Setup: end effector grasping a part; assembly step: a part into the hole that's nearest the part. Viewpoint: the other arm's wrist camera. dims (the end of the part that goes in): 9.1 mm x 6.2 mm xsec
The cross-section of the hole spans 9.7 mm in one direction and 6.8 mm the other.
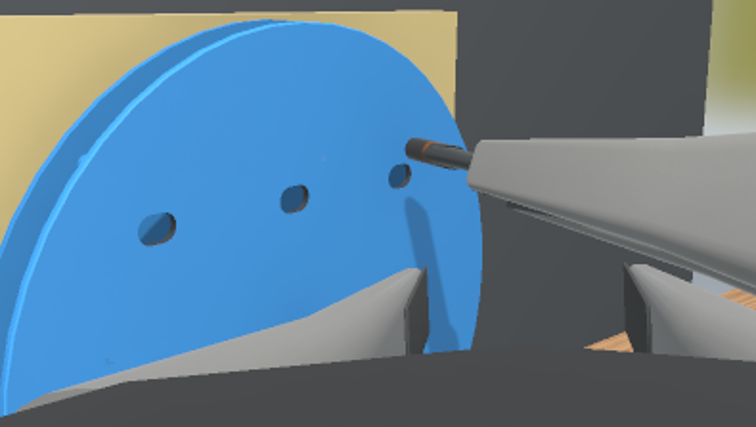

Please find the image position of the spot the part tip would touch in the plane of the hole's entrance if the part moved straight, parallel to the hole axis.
x=399, y=146
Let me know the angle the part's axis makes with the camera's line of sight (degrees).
38
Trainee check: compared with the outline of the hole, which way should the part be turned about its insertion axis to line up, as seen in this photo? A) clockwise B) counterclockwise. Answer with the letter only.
B
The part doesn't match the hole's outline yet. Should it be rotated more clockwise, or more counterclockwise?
It should be rotated more counterclockwise.
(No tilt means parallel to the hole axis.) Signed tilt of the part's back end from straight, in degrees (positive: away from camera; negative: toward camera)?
-14°
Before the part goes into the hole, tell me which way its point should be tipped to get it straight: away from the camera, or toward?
Toward
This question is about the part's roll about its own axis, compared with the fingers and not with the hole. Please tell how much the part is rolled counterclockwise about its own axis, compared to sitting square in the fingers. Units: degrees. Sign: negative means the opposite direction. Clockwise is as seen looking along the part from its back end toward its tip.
13
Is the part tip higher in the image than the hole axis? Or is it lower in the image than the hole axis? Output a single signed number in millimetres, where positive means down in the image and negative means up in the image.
-8.2
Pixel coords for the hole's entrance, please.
x=400, y=176
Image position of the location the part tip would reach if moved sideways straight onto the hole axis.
x=418, y=179
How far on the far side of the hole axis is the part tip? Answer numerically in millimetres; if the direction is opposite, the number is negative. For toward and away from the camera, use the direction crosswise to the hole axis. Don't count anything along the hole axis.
-2.7
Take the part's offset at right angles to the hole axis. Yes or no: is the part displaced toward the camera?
Yes
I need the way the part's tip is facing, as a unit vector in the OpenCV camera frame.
[-0.59, -0.14, 0.80]
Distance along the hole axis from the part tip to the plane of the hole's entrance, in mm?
6.6 mm
